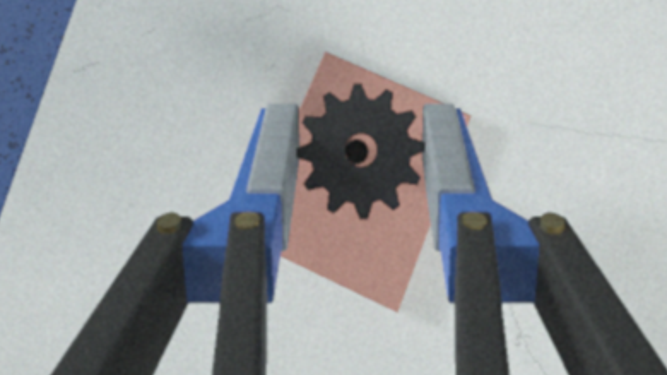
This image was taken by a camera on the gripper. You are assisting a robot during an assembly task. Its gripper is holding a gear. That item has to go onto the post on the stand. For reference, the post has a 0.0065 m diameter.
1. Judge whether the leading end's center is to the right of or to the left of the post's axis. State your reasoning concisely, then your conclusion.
Leading end at (361, 149), post at (356, 151)
Gap along the axis ≈ 7.1 mm
Pushed straight on, it lands at (361, 150)
Its miss has a component of 4.4 px right
Scale that way ≈ 3.77 px/mm
Offset = 4.4 / 3.77 = 1.2 mm
So: right
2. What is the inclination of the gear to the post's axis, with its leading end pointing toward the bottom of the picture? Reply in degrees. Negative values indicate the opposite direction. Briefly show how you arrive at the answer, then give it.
Leading end at (361, 149)
10 mm back along its center line: (360, 149)
If it were straight, that would be at (360, 149)
The difference has a component of 0.6 px toward the bottom of the picture
At about 4.31 px/mm, that's 0.6 / 4.31 = 0.1 mm
Its top leans asin(0.1 / 10) = 1° that way, so its leading end points toward the top of the picture
So: -1
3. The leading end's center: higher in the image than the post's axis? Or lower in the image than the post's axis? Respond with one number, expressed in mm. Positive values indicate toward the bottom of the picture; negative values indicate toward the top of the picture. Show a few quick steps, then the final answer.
Leading end at (361, 149), post at (356, 151)
Gap along the axis ≈ 7.1 mm
Pushed straight on, it lands at (361, 150)
Its miss has a component of 0.9 px toward the top of the picture
Scale that way ≈ 3.95 px/mm
Offset = 0.9 / 3.95 = 0.2 mm
So: -0.2
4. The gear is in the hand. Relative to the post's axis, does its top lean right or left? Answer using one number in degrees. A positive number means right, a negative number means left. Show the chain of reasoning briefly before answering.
Leading end at (361, 149)
10 mm back along its center line: (360, 149)
If it were straight, that would be at (360, 149)
The difference has a component of 0.3 px left
At about 4.11 px/mm, that's 0.3 / 4.11 = 0.1 mm
Its top leans asin(0.1 / 10) = 1° that way, so its leading end points right
So: -1
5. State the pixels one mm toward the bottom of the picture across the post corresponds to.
3.9
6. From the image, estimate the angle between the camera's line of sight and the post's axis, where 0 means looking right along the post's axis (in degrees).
1°
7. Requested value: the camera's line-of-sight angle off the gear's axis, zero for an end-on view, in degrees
1°
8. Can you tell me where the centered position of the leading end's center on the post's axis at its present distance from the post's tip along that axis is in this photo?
(356, 150)
